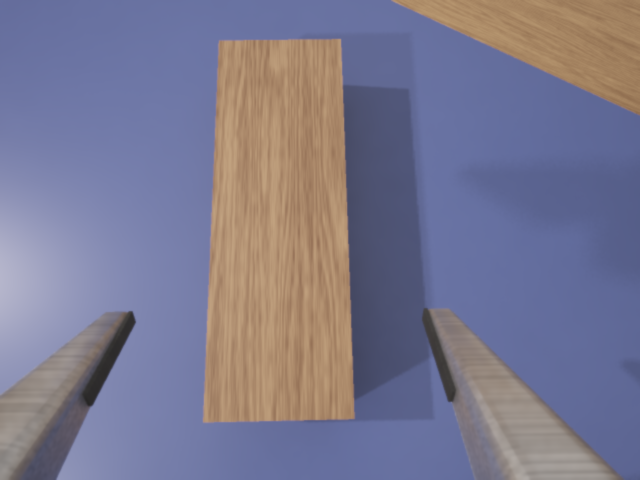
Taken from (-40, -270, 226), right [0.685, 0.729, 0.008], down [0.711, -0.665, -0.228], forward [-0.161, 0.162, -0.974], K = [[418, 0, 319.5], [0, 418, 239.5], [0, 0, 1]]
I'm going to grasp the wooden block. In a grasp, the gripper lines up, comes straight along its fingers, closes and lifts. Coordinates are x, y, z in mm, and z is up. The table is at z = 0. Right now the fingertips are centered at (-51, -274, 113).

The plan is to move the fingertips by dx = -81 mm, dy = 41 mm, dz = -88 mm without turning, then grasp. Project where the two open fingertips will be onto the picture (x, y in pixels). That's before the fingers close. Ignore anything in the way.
(174, 155) and (323, 154)

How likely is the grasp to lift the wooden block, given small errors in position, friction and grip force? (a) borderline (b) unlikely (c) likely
b

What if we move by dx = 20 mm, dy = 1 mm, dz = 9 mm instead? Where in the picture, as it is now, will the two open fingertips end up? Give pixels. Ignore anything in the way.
(171, 374) and (492, 370)
